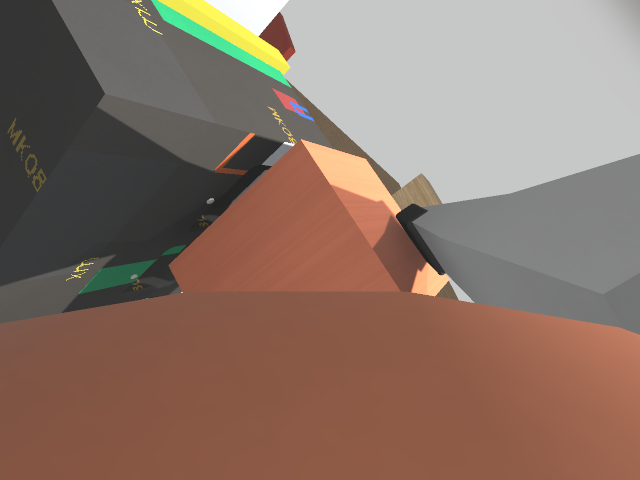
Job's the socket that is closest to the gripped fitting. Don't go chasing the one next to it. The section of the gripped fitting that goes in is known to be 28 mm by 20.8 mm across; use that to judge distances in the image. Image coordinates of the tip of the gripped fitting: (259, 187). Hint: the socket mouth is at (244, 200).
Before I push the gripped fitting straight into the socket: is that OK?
Not yet. Shift the gripped fitting 5.7 mm left and 3.4 mm to the far side. Then slide it straight in.
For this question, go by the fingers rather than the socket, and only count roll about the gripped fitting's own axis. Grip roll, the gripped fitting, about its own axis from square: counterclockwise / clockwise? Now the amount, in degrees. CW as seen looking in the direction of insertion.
Counterclockwise, 18 degrees
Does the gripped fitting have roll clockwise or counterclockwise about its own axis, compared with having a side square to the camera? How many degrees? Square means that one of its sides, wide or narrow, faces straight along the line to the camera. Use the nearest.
Counterclockwise, 29 degrees
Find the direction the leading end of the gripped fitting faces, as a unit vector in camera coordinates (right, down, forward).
[-0.52, -0.83, 0.19]
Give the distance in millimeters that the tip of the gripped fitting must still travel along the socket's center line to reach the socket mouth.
0.3 mm
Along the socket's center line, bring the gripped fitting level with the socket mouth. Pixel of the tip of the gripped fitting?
(259, 186)
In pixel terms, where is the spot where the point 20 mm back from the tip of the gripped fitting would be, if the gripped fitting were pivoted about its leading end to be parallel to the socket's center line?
(296, 245)
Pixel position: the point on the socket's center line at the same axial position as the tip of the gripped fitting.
(245, 201)
